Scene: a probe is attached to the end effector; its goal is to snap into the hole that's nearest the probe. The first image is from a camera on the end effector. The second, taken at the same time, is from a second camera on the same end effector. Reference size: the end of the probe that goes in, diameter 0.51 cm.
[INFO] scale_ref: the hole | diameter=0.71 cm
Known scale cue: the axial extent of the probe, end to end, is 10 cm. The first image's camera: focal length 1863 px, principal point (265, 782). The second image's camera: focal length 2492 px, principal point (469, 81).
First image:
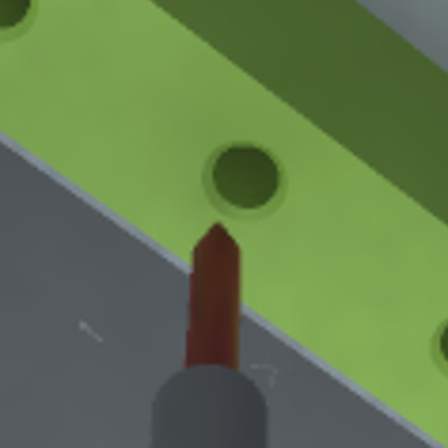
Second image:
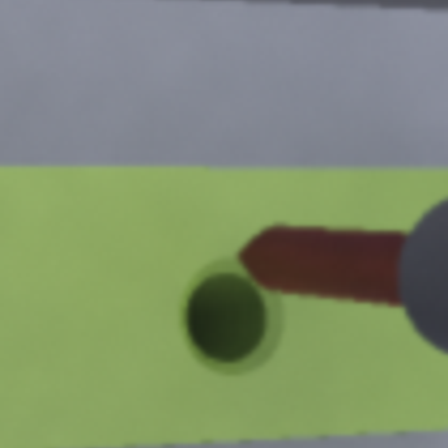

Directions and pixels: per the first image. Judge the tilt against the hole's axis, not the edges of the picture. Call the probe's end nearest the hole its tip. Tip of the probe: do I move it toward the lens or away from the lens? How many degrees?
Toward the lens, 5°
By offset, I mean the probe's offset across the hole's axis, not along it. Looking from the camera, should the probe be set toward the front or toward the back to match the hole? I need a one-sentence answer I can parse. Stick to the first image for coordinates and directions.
It should be set toward the front.
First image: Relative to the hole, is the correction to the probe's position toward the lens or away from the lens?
Toward the lens
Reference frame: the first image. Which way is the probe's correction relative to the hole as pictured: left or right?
Right
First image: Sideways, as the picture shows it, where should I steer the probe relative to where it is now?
Further right
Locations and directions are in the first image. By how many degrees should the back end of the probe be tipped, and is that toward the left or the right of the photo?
7°, toward the left.
